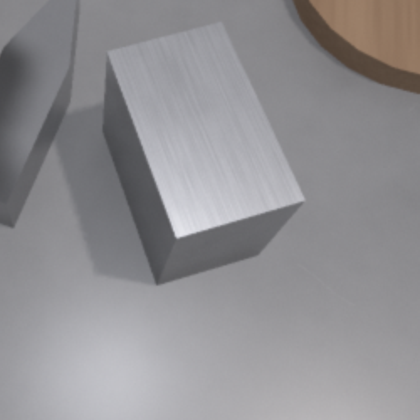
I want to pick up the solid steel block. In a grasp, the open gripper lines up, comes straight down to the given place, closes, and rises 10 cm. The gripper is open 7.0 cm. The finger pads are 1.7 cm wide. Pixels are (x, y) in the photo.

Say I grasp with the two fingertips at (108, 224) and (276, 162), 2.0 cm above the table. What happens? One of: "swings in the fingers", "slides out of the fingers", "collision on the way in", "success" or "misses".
success
